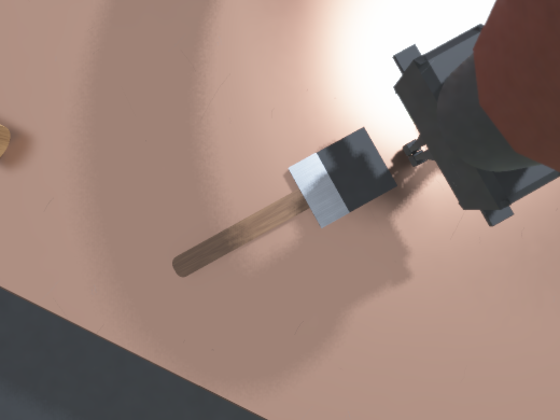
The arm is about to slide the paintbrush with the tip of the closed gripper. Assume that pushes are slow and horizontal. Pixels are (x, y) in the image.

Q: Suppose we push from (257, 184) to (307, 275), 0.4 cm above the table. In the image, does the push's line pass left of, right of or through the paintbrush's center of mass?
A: Left of it

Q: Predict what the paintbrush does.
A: It slides, and turns counterclockwise by about 45° (seen from above).
